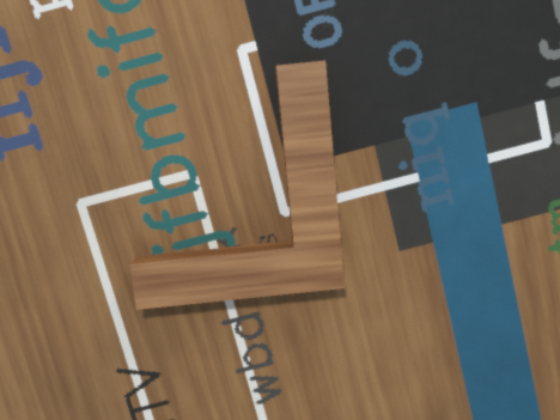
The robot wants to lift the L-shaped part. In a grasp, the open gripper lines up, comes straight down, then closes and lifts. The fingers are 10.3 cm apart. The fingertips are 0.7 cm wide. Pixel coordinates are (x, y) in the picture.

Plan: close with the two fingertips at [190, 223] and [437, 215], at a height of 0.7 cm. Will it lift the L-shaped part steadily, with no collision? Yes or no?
Yes
